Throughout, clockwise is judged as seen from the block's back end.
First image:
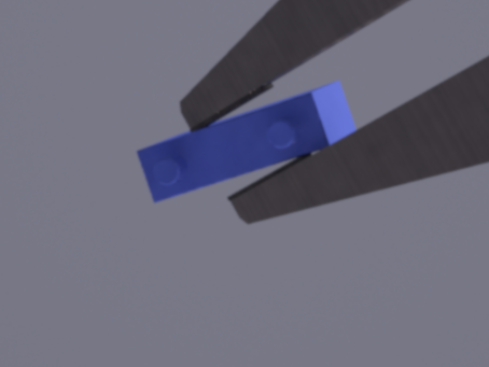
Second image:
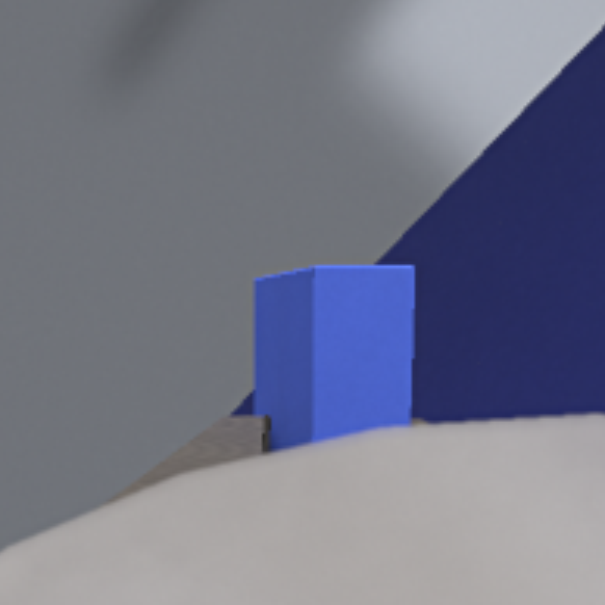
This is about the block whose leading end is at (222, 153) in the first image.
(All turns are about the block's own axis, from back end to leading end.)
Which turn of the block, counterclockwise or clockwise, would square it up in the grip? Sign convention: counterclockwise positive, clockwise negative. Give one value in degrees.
-11
